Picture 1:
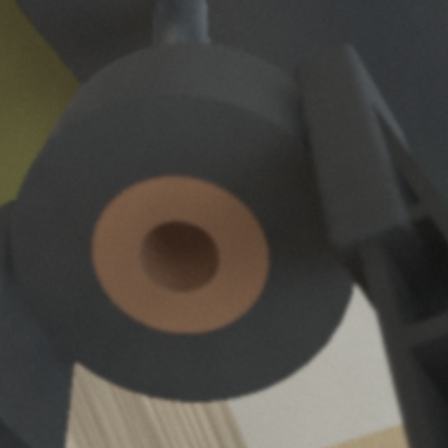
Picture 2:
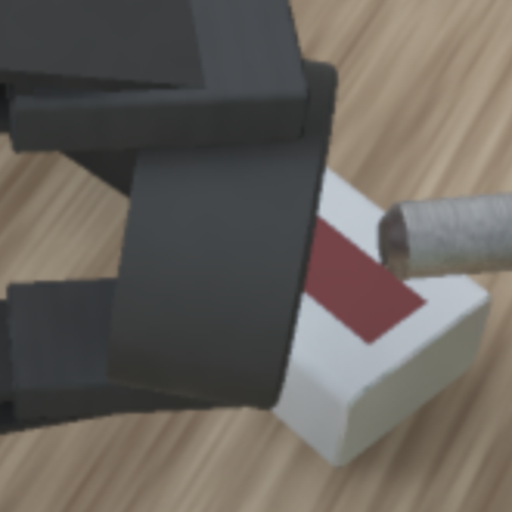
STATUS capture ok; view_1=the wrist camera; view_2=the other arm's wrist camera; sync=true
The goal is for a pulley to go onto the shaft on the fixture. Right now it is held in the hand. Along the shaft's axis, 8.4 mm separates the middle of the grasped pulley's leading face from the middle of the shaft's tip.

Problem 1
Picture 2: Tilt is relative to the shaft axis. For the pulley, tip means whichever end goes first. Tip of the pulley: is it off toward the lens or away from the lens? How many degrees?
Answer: Toward the lens, 10°
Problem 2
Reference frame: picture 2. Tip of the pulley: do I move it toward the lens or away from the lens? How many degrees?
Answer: Away from the lens, 10°
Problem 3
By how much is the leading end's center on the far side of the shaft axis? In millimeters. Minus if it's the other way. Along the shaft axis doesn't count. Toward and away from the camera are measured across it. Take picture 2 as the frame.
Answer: -1
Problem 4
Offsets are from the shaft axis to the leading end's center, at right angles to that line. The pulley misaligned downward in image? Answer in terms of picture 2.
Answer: No
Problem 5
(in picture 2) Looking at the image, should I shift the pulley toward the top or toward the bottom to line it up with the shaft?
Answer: Shift it toward the bottom of the image.
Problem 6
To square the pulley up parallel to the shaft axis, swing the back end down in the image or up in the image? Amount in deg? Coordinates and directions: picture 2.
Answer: Down, 15 degrees
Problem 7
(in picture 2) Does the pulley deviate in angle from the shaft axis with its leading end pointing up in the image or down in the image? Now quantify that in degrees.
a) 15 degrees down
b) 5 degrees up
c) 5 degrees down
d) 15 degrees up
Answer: a
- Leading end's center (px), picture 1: (194,181)
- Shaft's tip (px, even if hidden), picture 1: (183,142)
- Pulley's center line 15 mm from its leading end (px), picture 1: (182,242)
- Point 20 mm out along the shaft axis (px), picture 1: (186,255)
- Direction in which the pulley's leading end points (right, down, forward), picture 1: [0.14, -0.29, 0.95]
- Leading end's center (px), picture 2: (306,239)
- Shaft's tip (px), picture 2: (382,242)
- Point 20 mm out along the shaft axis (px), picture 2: (197,258)
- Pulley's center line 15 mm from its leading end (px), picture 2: (166,215)
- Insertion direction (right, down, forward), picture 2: [0.99, -0.09, 0.06]
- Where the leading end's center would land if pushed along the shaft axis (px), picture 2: (384,232)
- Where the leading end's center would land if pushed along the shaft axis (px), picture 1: (192,138)
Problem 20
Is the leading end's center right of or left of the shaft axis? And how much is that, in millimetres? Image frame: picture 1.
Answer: Right, 1 mm
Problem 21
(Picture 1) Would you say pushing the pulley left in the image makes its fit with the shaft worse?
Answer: No
